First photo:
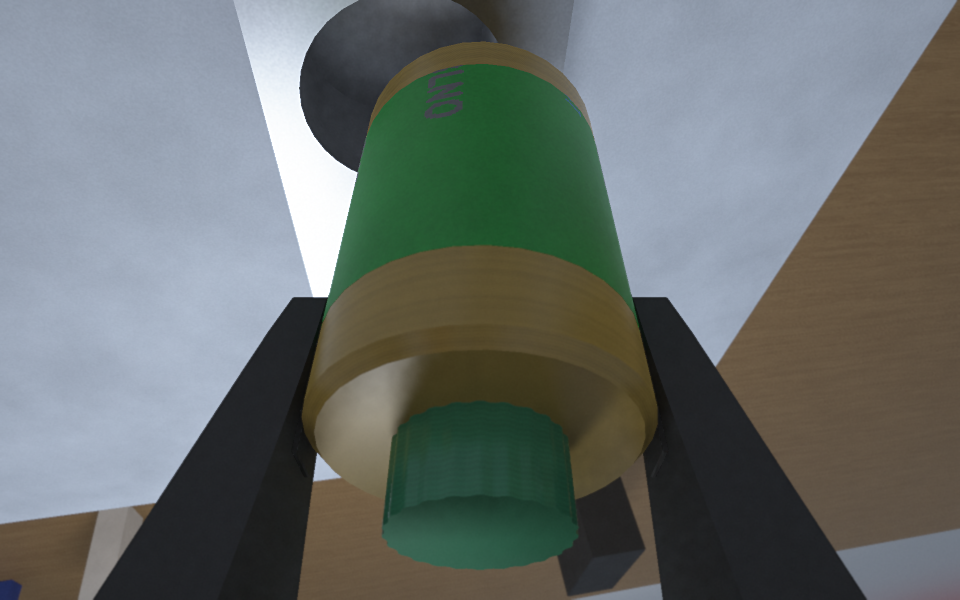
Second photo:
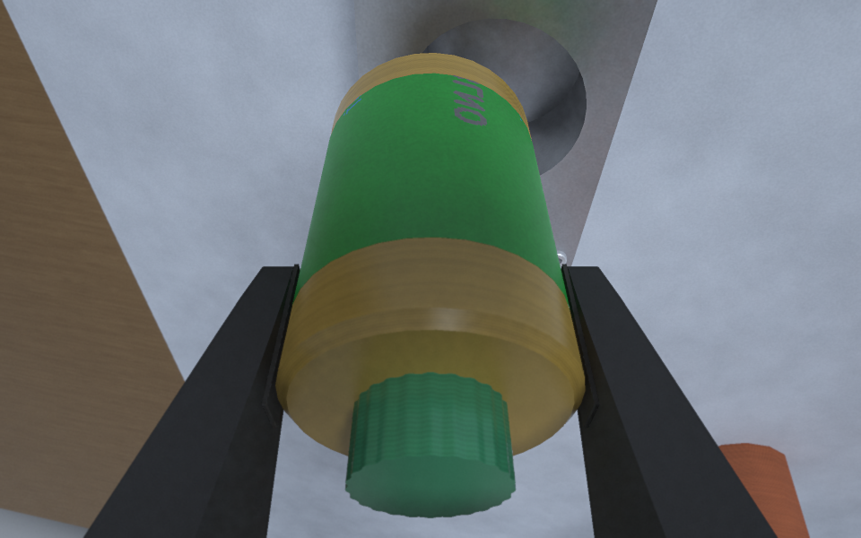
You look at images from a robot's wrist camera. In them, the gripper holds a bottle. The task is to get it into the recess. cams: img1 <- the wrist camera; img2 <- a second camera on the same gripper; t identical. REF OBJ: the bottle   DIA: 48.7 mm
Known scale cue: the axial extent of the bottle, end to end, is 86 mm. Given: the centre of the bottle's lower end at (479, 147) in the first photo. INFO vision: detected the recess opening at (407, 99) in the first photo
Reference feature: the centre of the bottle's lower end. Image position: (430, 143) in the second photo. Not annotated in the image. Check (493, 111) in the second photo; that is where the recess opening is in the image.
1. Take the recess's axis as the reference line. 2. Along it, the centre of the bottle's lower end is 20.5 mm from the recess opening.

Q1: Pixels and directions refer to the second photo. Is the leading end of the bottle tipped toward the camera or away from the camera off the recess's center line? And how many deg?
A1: 0°

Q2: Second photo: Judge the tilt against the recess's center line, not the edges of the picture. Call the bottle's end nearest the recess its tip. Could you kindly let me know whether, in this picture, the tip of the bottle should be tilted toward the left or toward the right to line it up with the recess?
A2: The tip should be tilted toward the right.

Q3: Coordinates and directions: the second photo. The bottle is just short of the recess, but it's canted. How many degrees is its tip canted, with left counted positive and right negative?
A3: +11°

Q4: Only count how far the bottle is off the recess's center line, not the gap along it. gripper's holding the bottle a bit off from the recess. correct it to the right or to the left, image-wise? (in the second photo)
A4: to the right

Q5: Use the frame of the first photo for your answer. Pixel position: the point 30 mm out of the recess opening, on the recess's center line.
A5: (422, 176)

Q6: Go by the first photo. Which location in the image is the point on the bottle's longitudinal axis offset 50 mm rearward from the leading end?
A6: (479, 318)

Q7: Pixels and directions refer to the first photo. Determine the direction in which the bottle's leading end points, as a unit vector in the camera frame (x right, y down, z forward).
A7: [0.00, -0.74, 0.67]

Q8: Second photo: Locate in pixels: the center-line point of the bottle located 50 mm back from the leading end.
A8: (430, 297)

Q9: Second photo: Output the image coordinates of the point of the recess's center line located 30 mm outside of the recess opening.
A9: (480, 174)

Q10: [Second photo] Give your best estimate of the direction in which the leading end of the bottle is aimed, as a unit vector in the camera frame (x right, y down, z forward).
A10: [0.00, -0.74, 0.67]

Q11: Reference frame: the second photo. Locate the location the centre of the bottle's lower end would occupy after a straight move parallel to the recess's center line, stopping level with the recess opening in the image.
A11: (443, 103)

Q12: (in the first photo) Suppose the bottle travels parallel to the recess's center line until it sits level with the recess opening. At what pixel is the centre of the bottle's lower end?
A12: (464, 97)

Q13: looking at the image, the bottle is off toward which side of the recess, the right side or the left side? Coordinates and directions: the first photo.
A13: the right side

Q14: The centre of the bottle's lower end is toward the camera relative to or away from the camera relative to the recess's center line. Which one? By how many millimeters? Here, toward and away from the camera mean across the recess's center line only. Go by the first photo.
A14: away, 3 mm

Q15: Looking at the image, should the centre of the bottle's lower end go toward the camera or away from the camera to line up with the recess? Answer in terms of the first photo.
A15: toward
